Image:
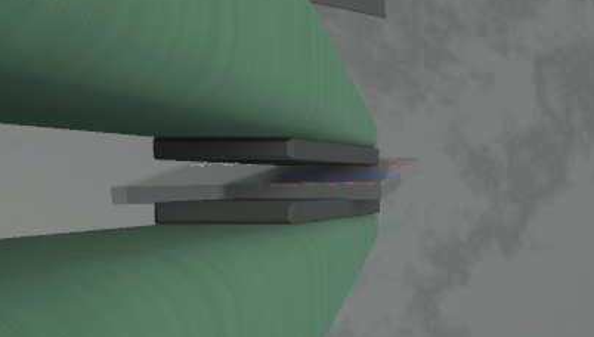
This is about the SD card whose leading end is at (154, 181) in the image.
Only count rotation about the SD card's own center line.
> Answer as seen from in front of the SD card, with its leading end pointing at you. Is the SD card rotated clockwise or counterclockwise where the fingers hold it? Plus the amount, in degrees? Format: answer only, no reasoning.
Clockwise, 8 degrees
